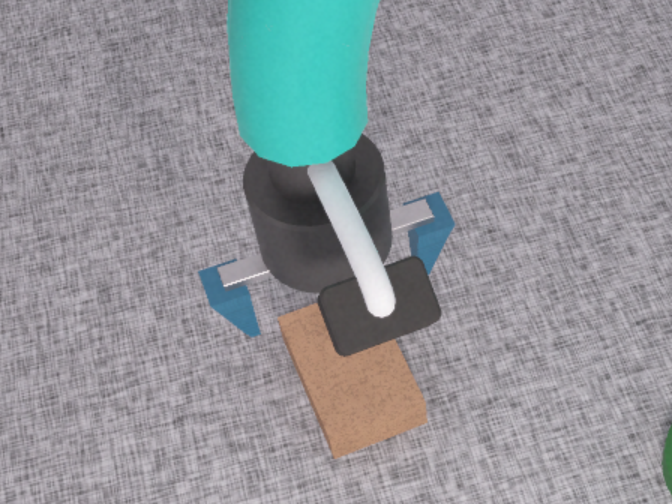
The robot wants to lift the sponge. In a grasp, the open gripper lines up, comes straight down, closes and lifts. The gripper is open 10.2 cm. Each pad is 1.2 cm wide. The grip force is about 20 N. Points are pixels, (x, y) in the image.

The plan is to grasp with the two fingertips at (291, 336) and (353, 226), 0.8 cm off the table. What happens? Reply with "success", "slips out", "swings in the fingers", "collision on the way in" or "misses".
collision on the way in
